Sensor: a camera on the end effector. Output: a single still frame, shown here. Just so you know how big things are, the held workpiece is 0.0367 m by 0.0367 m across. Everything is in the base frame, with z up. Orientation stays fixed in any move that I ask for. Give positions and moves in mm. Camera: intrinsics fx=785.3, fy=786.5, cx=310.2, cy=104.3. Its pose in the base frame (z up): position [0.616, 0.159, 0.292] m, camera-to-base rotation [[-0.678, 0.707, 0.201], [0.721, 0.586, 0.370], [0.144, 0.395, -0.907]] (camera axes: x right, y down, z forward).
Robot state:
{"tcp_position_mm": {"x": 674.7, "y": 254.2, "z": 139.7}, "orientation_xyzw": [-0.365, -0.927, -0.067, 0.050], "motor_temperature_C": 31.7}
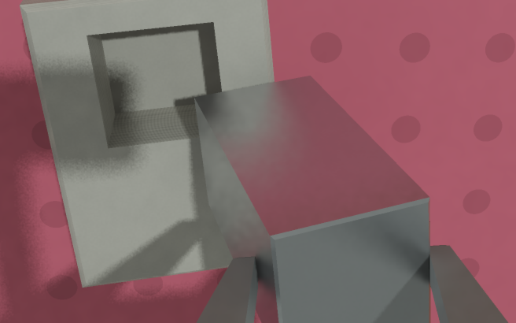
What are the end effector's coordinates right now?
{"x": 674.7, "y": 254.2, "z": 139.7}

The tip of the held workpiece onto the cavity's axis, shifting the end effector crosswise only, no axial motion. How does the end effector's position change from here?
{"x": 8.7, "y": -32.5, "z": 0.0}
